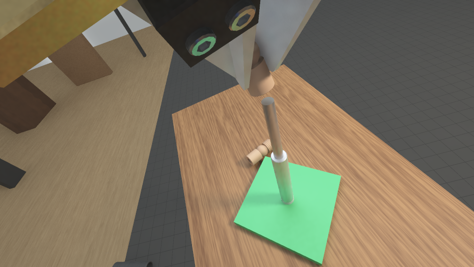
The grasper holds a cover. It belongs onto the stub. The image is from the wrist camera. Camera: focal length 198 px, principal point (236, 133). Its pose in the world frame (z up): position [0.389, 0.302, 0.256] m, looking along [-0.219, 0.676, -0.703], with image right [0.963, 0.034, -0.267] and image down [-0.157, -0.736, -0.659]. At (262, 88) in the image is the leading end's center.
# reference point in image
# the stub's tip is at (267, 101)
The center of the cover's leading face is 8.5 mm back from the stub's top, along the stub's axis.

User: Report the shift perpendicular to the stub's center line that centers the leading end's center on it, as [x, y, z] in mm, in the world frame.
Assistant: [2.1, -3.6, 0.0]

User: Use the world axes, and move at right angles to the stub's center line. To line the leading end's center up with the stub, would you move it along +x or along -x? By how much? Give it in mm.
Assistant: 2.1 mm +x

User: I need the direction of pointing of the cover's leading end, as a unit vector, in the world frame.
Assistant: [0.22, -0.11, -0.97]

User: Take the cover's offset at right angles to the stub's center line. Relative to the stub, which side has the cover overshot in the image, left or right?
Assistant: Left

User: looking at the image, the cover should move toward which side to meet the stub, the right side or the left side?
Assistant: the right side

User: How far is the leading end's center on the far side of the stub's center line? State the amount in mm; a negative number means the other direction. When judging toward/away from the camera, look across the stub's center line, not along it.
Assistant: 3.7

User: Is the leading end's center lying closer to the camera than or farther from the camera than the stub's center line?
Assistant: farther

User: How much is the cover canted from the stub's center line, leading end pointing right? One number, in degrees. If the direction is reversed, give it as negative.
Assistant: 12

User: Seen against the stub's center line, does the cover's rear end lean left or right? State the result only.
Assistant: left

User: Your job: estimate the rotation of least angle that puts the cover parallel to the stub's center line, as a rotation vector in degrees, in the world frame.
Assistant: [6, 13, 0]

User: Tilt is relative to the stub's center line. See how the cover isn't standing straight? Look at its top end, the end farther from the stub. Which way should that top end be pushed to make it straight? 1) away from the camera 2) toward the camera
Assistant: 2

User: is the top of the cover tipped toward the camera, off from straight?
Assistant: no
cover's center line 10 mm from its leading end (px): (255, 75)
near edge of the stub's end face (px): (268, 105)
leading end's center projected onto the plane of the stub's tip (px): (264, 98)
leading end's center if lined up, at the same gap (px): (265, 91)
